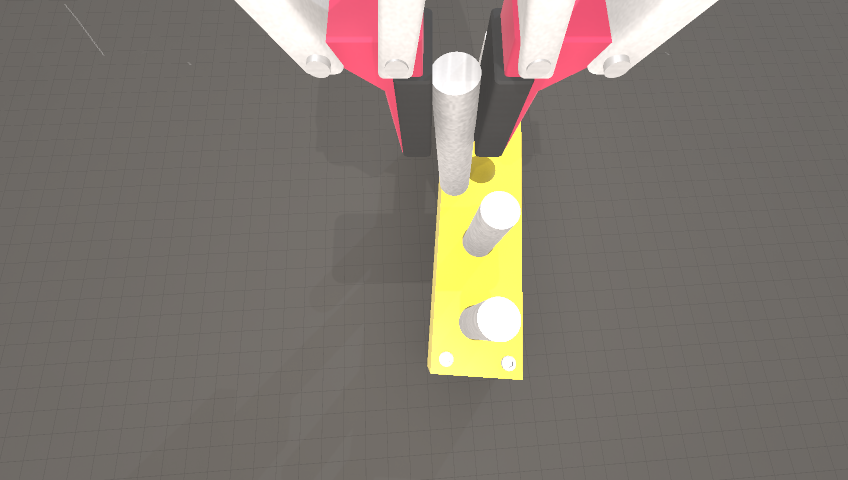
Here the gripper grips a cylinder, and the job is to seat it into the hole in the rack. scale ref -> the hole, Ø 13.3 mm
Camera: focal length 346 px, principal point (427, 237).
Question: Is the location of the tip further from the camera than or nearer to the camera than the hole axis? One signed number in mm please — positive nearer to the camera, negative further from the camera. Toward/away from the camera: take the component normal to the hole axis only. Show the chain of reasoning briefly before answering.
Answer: Tip at (454, 182), hole at (480, 169)
Gap along the axis ≈ 0.8 mm
Pushed straight in, it lands at (454, 183)
Its miss has a component of 21.4 px nearer to the camera
Scale that way ≈ 2.11 px/mm
Offset = 21.4 / 2.11 = 10.1 mm
So: 10.1

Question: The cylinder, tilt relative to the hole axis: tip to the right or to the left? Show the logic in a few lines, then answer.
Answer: Tip at (454, 182)
50 mm back along its center line: (455, 112)
If it were straight, that would be at (473, 109)
The difference has a component of 16.7 px to the left
At about 3.48 px/mm, that's 16.7 / 3.48 = 4.8 mm
Its upper end leans asin(4.8 / 50) = 6° that way, so its tip points to the right
So: right

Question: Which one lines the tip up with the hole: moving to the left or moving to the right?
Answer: right

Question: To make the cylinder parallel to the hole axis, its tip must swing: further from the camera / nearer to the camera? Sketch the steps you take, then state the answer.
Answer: If it were straight, the cylinder would be seen about 25° from end-on
It's seen about 23° from end-on
Its upper end leans 25 - 23 = 2° nearer to the camera, so its tip points further from the camera
So: nearer
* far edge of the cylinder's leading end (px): (458, 169)
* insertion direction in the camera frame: [-0.04, 0.27, 0.96]
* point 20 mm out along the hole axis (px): (490, 145)
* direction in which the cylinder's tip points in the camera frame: [0.07, 0.25, 0.97]
